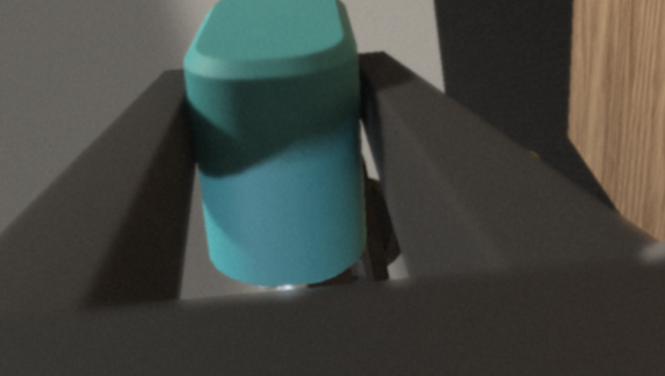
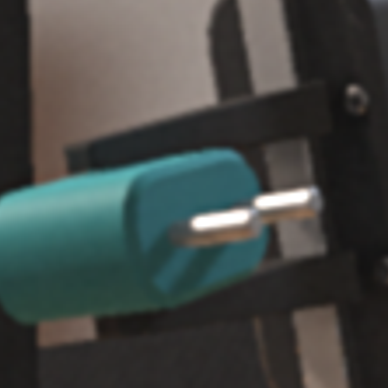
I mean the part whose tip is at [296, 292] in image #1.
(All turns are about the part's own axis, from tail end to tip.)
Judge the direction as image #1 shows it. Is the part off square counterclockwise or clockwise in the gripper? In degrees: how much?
Clockwise, 3 deg
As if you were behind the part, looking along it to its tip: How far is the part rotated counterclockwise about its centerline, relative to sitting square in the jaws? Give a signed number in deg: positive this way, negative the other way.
-3
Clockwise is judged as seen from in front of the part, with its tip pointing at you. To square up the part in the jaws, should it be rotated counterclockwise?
No
